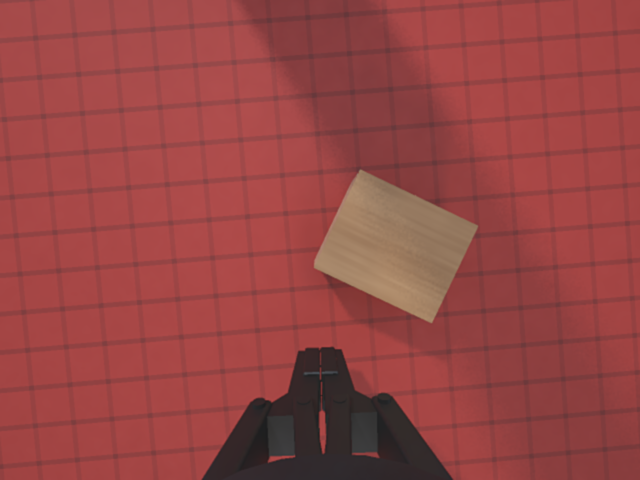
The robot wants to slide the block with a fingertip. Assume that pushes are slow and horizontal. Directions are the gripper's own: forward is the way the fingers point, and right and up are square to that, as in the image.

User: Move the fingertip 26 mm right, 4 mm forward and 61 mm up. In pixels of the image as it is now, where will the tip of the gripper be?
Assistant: [369, 236]

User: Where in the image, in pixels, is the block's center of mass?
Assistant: [386, 245]

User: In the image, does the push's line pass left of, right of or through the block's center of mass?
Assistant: Left of it

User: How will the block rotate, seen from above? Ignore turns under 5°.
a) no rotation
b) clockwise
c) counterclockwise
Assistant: b

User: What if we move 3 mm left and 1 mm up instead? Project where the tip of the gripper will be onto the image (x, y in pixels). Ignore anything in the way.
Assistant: [314, 362]

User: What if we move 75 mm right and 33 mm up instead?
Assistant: [476, 291]
